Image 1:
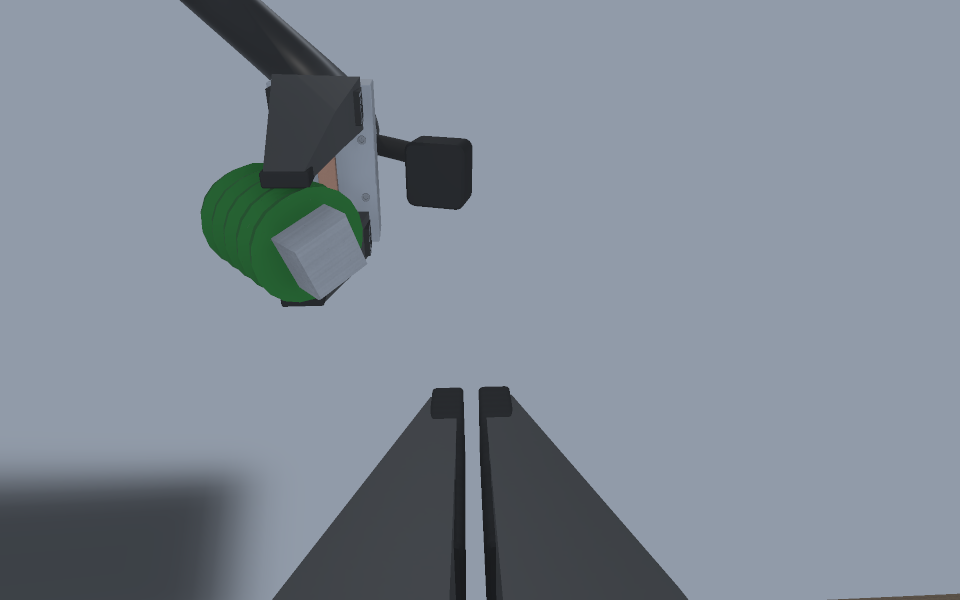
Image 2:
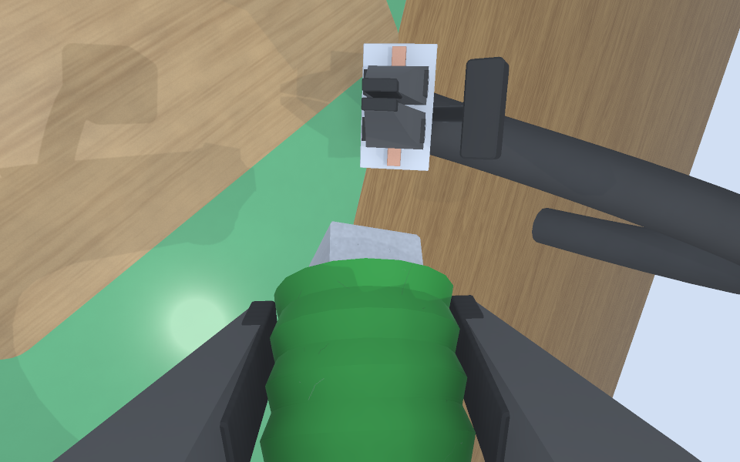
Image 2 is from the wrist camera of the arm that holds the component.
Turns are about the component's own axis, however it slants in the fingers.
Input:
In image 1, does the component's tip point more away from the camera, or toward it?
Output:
toward
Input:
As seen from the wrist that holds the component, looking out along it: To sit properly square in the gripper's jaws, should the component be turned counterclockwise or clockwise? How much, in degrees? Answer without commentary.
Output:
counterclockwise, 19°
